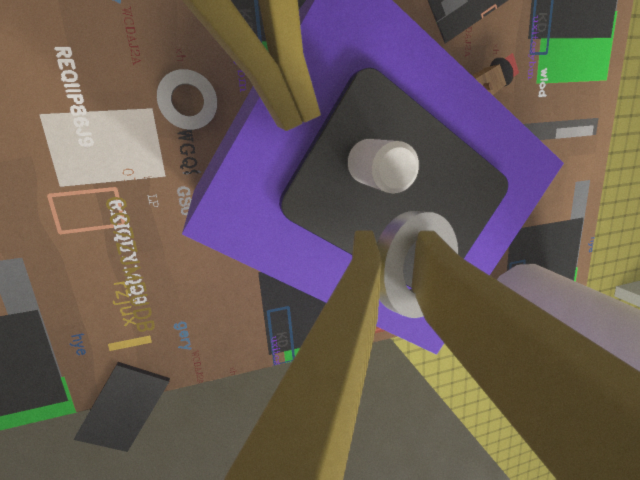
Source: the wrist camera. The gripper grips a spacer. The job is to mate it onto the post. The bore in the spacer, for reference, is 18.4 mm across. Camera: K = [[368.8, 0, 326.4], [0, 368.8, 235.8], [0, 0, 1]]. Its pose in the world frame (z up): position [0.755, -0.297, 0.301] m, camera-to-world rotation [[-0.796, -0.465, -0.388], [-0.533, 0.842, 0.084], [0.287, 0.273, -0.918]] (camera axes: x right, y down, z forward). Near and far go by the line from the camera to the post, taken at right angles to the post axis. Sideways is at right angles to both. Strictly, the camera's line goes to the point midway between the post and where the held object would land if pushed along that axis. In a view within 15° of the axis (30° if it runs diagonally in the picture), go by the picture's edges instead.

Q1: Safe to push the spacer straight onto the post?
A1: Not yet. Tilt the spacer's back end 13° toward the bottom of the picture and 13° toward the viewer, pivoting on its leading end. Shift the spacer 26.4 mm toward the top of the picture and 11.5 mm toward the viewer. Then slide it straight on.
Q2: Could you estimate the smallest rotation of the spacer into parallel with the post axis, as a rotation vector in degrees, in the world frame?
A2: [-15, 11, 0]
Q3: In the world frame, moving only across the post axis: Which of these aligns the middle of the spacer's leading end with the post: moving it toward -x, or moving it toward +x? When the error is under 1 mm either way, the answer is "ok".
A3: +x
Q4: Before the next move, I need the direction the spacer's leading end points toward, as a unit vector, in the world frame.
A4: [0.19, 0.25, -0.95]
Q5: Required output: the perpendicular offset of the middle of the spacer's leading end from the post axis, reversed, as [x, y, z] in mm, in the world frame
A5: [15.2, -24.4, 0.0]
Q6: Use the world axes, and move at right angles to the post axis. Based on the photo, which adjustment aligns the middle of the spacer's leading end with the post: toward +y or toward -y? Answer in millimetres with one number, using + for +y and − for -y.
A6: -24.4
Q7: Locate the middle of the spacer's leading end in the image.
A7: (410, 262)
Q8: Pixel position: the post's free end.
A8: (398, 168)
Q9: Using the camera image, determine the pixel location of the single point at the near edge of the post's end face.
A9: (381, 159)
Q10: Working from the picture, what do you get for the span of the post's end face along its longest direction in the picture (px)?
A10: 42 px
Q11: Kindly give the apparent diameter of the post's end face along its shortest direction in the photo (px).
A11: 36 px
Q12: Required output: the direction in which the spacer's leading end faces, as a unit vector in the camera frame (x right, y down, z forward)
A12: [-0.56, -0.13, 0.82]
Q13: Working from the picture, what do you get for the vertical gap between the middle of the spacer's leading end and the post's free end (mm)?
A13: 13.5 mm
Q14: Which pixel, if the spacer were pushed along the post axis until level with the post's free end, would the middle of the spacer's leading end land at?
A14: (391, 249)
